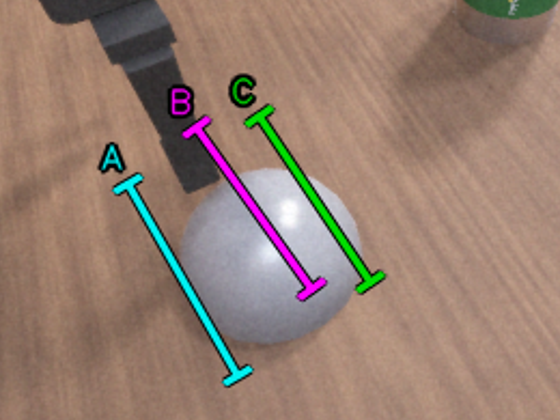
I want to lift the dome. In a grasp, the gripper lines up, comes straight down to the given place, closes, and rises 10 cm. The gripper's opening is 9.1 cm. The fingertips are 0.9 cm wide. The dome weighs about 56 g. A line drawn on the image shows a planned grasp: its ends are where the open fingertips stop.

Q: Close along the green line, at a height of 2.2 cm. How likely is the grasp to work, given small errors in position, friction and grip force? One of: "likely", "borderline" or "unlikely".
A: unlikely
